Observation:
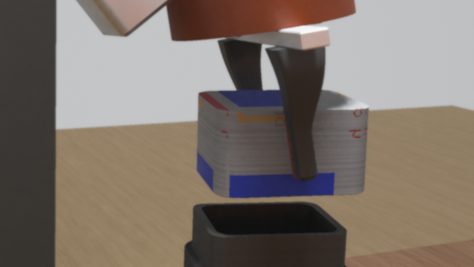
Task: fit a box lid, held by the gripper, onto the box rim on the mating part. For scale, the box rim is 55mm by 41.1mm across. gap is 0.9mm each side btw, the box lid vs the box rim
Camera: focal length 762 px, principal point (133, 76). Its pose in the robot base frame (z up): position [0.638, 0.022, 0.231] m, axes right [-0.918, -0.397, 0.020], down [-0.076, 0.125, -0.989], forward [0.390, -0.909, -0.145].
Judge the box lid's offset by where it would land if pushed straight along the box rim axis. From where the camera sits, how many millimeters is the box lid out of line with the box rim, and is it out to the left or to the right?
3 mm, to the right
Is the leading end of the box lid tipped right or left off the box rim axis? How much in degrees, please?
0.7° right
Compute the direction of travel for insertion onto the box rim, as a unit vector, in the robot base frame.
[0.00, 0.00, -1.00]
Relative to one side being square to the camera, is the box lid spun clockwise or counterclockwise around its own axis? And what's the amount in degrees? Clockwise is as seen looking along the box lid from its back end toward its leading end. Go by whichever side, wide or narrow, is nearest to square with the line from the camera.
18.2° counterclockwise
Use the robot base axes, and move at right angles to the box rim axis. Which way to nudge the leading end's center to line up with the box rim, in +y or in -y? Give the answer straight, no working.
+y
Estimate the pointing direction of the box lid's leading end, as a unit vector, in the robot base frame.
[-0.01, -0.01, -1.00]
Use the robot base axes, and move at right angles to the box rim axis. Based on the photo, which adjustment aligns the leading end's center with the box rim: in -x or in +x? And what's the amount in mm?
3 mm +x
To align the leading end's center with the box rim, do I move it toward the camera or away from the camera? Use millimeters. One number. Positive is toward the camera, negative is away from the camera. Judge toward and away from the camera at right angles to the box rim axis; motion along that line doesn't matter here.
+1
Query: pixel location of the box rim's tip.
(266, 218)
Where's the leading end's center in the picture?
(276, 179)
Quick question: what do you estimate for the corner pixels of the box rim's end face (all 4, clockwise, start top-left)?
(190, 203), (314, 201), (352, 234), (211, 237)
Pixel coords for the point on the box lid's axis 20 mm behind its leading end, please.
(278, 131)
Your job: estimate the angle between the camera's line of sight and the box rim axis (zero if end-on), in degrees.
71.6
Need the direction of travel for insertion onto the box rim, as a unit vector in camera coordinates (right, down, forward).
[-0.02, 0.99, 0.15]
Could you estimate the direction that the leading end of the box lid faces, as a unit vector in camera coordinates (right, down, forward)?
[-0.01, 0.99, 0.15]
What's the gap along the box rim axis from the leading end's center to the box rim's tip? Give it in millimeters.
16 mm
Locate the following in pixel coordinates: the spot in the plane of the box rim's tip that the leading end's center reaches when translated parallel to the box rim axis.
(275, 217)
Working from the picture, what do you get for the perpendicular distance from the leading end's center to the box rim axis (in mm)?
4
